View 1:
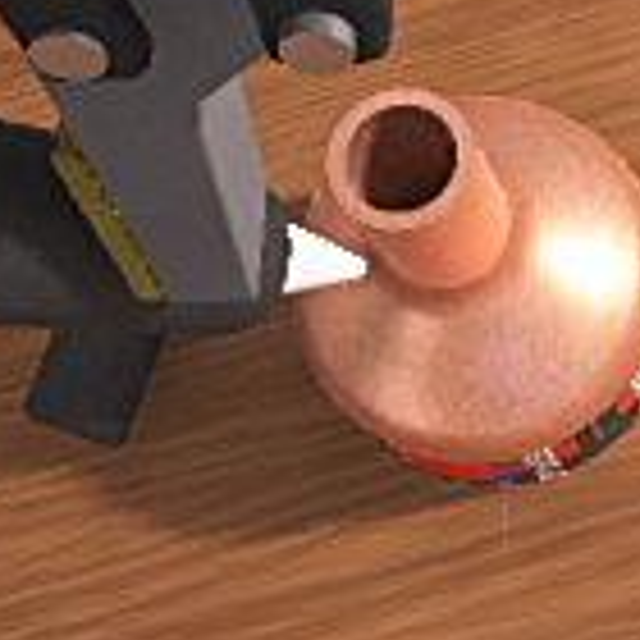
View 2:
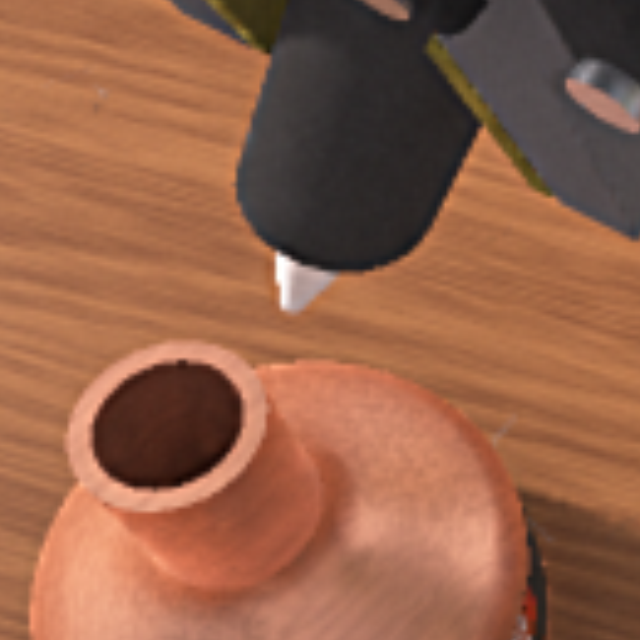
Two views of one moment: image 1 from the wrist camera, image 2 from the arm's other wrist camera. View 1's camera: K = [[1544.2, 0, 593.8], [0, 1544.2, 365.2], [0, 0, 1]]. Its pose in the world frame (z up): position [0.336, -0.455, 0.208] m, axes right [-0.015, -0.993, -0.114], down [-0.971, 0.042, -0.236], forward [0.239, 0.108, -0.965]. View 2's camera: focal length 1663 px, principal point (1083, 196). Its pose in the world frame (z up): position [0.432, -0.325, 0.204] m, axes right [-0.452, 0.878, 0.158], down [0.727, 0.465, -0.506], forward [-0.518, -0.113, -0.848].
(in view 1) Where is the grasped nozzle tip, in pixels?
(357, 268)

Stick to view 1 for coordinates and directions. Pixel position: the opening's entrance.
(400, 158)

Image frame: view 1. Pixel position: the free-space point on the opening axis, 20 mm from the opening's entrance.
(356, 90)

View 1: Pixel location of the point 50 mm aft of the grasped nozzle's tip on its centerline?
(30, 227)

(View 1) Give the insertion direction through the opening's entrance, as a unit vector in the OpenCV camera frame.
[0.11, 0.24, 0.96]

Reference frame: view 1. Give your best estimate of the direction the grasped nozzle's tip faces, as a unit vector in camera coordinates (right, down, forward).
[0.42, 0.01, 0.91]

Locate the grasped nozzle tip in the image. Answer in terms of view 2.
(292, 303)

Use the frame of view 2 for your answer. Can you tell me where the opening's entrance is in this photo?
(168, 424)

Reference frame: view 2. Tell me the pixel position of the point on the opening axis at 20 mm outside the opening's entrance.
(99, 336)

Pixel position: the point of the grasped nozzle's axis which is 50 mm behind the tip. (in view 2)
(401, 36)

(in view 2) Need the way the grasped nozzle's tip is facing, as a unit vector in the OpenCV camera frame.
[-0.51, 0.47, 0.72]

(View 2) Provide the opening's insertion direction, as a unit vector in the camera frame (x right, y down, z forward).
[-0.16, 0.51, 0.85]

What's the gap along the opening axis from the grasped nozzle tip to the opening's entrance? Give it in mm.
5 mm

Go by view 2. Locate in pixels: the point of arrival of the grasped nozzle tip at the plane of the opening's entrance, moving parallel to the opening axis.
(304, 324)

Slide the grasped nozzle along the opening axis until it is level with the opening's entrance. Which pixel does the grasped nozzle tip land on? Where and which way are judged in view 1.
(368, 280)

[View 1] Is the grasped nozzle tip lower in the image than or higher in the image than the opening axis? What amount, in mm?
lower, 15 mm

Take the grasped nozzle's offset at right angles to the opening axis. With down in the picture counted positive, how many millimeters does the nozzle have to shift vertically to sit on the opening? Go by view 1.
-15 mm

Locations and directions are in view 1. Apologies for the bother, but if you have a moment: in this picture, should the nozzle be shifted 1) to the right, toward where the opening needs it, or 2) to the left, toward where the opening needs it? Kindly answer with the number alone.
1

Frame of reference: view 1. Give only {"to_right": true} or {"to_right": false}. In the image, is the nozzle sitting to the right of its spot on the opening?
{"to_right": false}

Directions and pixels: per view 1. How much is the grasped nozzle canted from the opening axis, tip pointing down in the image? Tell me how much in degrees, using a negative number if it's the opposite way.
-12

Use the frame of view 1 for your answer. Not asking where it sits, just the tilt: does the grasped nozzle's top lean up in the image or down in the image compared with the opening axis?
down

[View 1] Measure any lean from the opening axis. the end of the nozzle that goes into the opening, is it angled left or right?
right

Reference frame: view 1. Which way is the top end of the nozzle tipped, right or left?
It's tipped left.

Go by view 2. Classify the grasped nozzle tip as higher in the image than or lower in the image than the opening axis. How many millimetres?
higher, 12 mm

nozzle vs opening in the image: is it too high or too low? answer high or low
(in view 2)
high
